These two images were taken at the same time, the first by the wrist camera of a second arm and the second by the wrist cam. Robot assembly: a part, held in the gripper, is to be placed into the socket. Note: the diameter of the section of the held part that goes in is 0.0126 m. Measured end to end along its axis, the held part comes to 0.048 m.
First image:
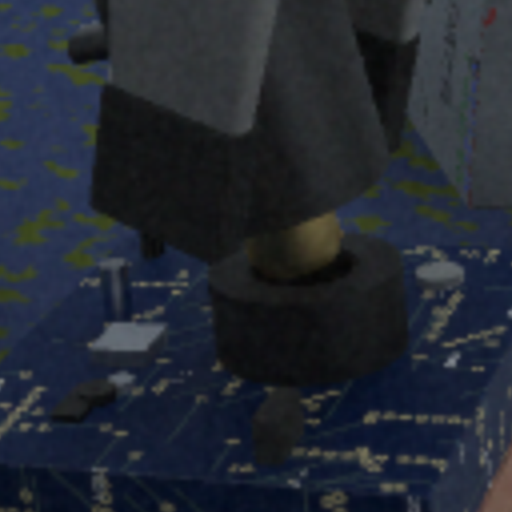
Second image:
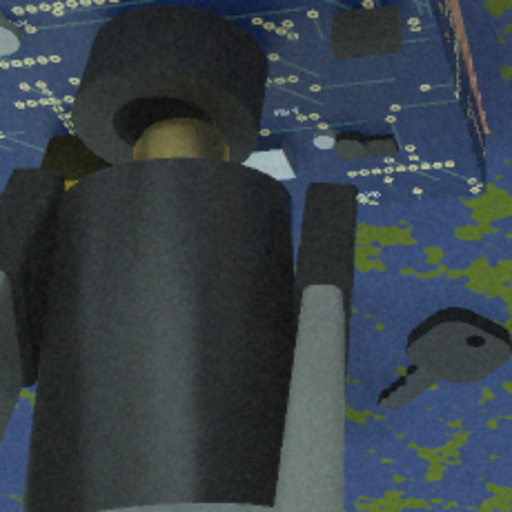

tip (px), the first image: [299, 259]
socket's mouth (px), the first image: [303, 265]
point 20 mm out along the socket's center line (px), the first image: [289, 122]
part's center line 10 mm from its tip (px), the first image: [278, 191]
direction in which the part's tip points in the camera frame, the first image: [0.32, 0.89, 0.31]
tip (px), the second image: [182, 136]
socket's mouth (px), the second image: [165, 128]
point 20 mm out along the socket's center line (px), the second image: [134, 260]
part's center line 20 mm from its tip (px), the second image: [174, 280]
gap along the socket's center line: 2.1 mm
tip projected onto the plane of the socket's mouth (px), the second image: [184, 123]
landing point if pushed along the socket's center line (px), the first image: [300, 274]
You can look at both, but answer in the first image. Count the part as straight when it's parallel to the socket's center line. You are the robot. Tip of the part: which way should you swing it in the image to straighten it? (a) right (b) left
b
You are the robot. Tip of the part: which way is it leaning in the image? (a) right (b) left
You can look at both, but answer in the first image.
a
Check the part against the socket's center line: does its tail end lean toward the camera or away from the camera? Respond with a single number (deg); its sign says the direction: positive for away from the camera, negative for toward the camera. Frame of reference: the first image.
-1
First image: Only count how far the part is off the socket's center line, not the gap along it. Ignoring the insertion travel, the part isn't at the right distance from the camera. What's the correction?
Move it farther from the camera.
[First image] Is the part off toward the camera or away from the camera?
toward the camera
